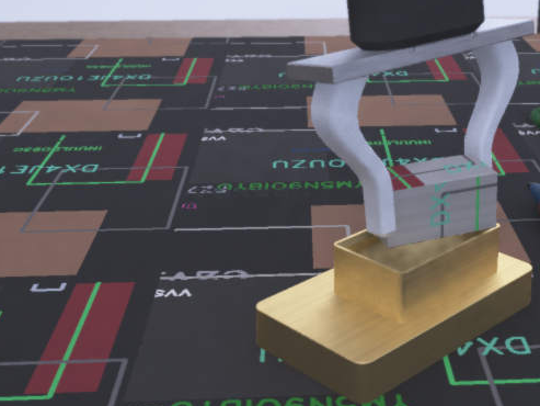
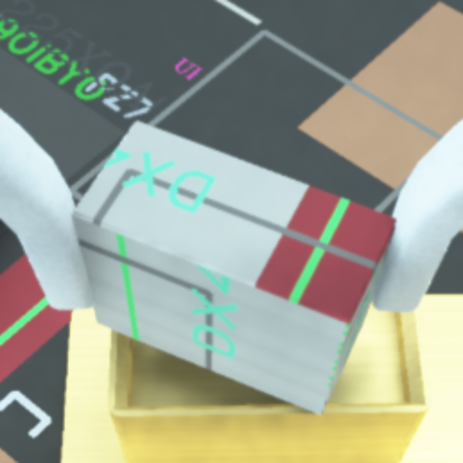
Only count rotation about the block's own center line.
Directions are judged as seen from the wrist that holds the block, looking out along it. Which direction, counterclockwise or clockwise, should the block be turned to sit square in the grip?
Counterclockwise

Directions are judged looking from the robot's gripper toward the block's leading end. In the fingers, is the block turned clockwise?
Yes

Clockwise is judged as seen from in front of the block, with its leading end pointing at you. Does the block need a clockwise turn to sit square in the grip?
Yes

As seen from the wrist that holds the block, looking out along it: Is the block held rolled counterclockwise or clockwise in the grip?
Clockwise
